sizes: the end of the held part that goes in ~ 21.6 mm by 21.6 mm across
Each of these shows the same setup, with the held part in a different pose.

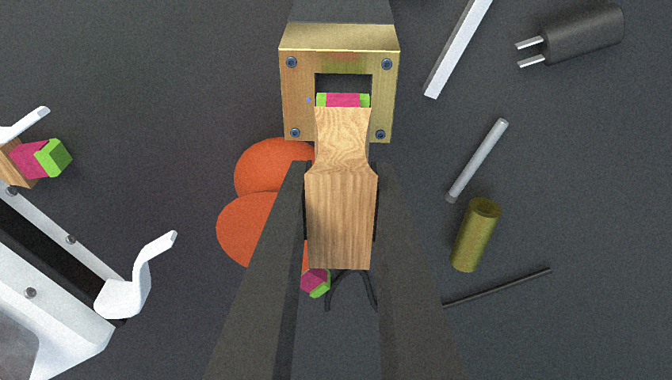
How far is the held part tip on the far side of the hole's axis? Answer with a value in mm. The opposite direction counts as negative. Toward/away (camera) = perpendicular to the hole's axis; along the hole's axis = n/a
0
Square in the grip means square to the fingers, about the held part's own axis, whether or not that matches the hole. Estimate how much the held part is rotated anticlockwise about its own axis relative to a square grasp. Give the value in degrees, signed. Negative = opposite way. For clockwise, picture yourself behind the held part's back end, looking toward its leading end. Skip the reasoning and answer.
0
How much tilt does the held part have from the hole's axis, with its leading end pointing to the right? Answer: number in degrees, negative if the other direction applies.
0
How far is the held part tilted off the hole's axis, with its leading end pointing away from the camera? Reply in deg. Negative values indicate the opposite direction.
0
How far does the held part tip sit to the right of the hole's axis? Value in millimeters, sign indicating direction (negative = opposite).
0
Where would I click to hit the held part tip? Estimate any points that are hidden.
(342, 112)
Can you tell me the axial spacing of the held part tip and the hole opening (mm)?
11 mm

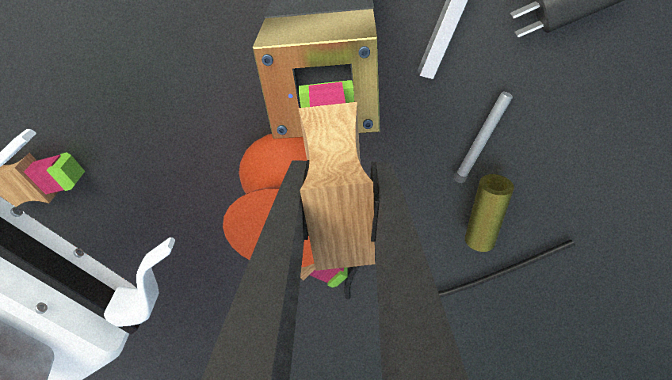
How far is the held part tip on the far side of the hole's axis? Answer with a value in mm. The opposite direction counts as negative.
-2
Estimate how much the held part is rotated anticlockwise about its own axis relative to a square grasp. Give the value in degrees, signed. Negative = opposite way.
5
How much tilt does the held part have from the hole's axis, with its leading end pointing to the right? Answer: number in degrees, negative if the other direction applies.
-6
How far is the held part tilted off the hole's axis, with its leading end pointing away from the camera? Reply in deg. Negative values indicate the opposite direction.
-3
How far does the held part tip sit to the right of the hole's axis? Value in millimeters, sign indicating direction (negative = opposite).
1
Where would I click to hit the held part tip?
(327, 100)
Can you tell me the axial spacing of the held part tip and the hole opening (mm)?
10 mm

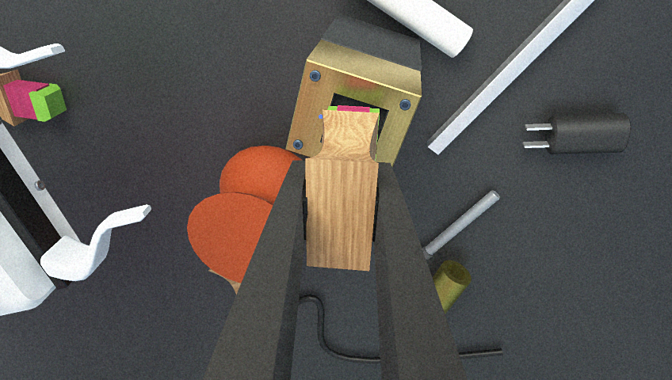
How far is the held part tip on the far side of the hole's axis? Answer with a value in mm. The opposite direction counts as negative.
-2
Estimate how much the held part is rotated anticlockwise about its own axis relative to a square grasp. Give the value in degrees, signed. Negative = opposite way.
-1
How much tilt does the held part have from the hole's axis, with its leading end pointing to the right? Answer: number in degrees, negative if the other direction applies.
-3
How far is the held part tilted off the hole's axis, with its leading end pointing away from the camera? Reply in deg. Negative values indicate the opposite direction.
3
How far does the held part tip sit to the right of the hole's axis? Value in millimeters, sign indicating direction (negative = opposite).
0
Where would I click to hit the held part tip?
(353, 127)
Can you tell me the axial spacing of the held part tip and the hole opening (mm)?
5 mm

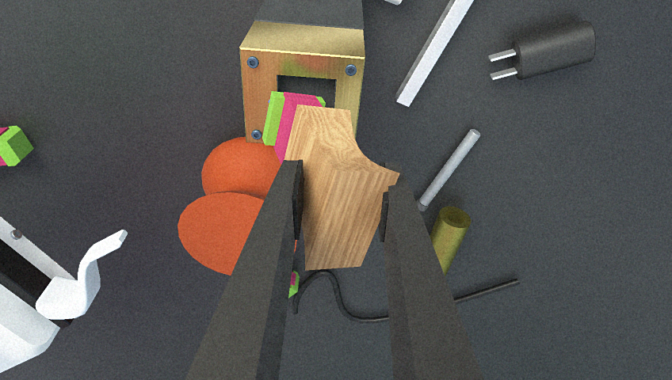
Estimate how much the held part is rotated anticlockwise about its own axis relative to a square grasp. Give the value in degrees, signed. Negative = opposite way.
-16
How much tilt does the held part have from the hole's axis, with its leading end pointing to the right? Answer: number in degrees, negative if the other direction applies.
-21
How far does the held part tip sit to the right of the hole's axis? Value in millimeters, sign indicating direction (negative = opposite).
-6
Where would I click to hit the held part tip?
(289, 113)
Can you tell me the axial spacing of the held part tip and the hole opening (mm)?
9 mm

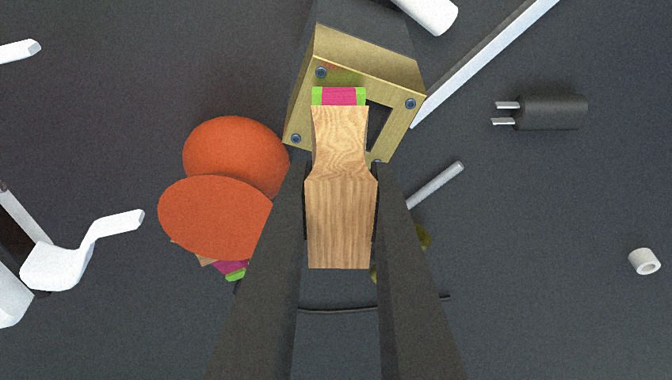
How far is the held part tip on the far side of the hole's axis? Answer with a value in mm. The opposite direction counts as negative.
-10
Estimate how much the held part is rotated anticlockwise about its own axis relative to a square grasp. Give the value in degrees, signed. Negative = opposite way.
0
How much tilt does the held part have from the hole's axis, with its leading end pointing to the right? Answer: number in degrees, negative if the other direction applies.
0
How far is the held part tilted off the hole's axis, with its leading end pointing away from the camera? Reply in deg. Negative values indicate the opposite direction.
-1
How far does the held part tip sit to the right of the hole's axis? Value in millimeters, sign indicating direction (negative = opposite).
-7
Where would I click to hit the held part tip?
(338, 105)
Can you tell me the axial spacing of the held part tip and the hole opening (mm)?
2 mm
